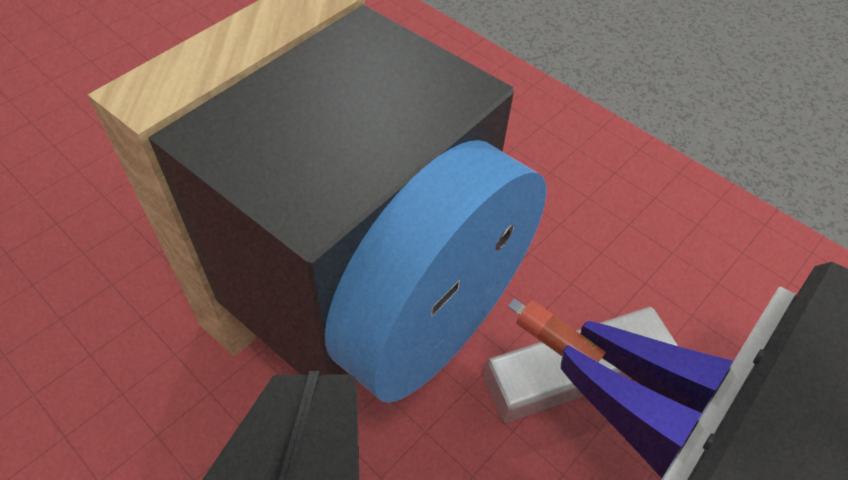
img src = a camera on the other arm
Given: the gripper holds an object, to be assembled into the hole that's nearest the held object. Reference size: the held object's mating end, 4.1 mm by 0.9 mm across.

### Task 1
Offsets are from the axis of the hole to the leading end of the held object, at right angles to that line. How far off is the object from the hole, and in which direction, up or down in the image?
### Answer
1.2 mm down
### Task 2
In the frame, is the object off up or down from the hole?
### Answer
down
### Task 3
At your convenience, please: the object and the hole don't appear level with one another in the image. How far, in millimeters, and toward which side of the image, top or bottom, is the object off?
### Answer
Toward the bottom, 1.2 mm
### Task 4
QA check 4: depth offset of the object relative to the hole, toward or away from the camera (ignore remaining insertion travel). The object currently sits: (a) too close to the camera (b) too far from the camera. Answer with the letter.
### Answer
b
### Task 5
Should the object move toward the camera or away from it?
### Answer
toward
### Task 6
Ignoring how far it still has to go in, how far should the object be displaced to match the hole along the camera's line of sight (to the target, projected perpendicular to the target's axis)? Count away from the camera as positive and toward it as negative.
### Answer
-6.5 mm
